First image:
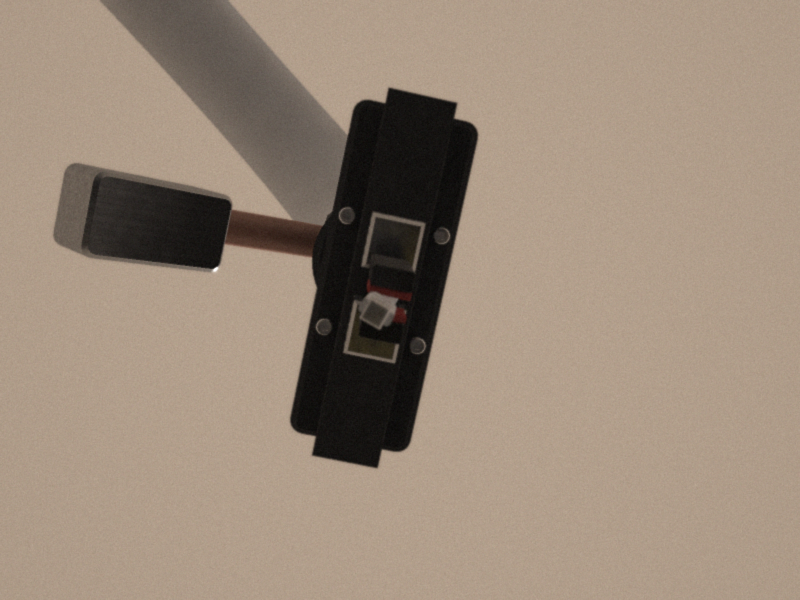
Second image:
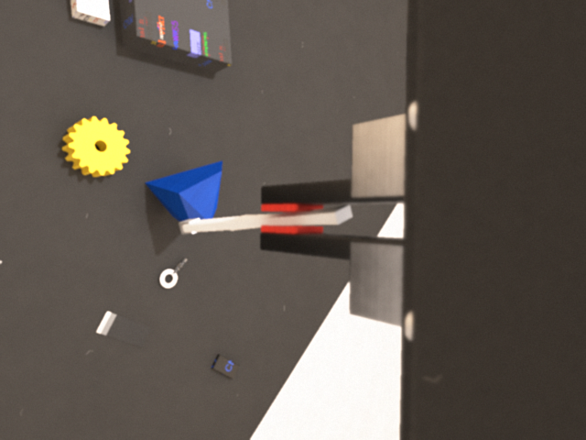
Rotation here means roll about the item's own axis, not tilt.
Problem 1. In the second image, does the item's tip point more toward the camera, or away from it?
away
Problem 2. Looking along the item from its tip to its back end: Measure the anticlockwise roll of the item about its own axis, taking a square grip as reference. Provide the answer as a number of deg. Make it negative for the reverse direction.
-17
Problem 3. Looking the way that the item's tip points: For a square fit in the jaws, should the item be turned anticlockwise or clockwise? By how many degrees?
clockwise, 17°
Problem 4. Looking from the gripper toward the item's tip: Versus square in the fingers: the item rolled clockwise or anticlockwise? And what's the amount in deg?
anticlockwise, 17°
